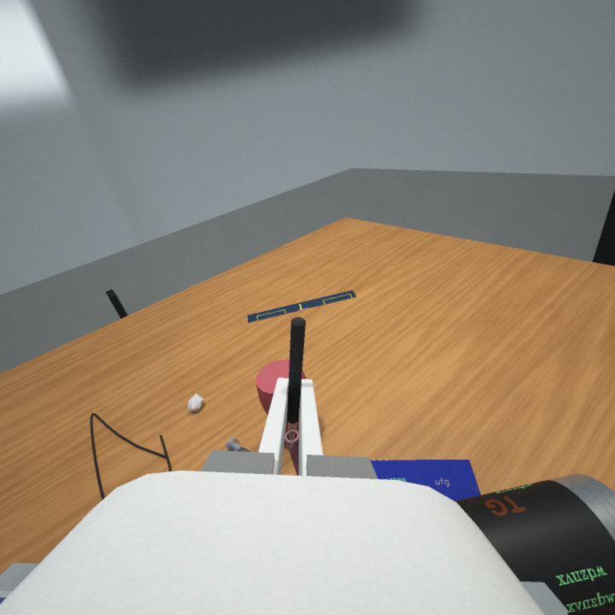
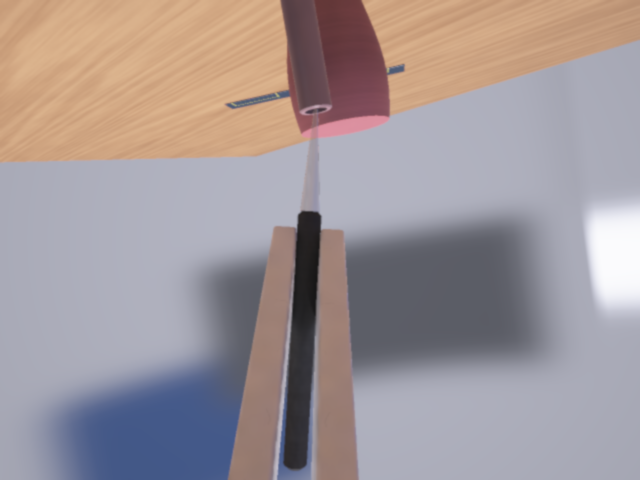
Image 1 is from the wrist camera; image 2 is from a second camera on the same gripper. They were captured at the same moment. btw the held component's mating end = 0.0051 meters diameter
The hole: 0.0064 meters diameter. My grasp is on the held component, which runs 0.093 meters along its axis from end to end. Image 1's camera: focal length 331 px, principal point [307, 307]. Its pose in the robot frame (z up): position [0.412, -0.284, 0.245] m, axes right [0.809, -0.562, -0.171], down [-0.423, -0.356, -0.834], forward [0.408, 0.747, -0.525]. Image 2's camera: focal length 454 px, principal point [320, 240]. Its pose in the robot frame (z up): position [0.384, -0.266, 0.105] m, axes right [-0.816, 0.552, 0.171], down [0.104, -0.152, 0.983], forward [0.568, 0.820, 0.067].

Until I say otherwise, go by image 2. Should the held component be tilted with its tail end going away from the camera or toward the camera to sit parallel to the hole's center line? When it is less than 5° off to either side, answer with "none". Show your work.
If it were straight, the held component would be seen about 78° from end-on
It's seen about 75° from end-on
Its tail end leans 78 - 75 = 3° toward the camera, so its tip points away from the camera
=> none
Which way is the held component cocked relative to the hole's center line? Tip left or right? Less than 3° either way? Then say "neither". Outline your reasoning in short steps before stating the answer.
Tip at [316, 109]
50 mm back along its center line: [304, 303]
If it were straight, that would be at [348, 298]
The difference has a component of 43.6 px left
At about 3.83 px/mm, that's 43.6 / 3.83 = 11.4 mm
Its tail end leans asin(11.4 / 50) = 13° that way, so its tip points right
=> right
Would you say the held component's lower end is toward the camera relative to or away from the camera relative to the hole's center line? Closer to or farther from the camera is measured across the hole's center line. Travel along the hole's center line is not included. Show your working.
Image 2: tip at [316, 109], hole at [316, 110]
Image 1: tip at [291, 448], hole at [291, 435]
Let g be the gap along the axis, d the offset away from image 2's camera, and s the offset to the right in image 2
s ≈ 0.1 mm
In image 2 it looks -0.4 mm out along the axis: 0.98 g + 0.21 d = -0.4
In image 1 it looks -6.3 mm out along the axis: 0.62 g + 0.76 d + 0.2 s = -6.3
Solving: g = 1.7 mm, d = -9.7 mm
=> toward
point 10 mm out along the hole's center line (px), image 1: [288, 424]
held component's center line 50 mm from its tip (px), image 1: [294, 389]
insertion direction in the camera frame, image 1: [0.17, 0.83, 0.53]
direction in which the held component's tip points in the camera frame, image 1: [-0.06, 0.82, 0.57]
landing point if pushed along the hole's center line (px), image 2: [314, 102]
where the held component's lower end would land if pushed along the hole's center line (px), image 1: [291, 450]
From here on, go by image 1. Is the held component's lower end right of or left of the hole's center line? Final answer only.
left
